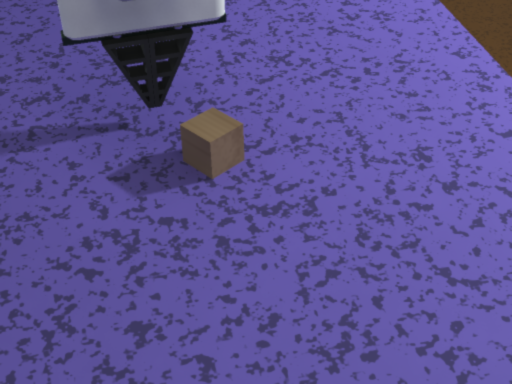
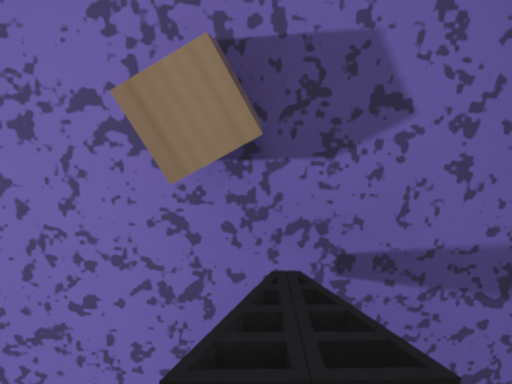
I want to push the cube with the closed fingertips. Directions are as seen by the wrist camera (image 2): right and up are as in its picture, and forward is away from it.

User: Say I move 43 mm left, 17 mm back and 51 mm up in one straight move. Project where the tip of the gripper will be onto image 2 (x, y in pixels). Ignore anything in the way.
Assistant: (120, 98)

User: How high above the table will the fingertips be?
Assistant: 12 mm

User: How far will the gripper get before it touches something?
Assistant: About 37 mm

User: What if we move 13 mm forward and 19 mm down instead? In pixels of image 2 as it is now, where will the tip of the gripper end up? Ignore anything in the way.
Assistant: (282, 332)
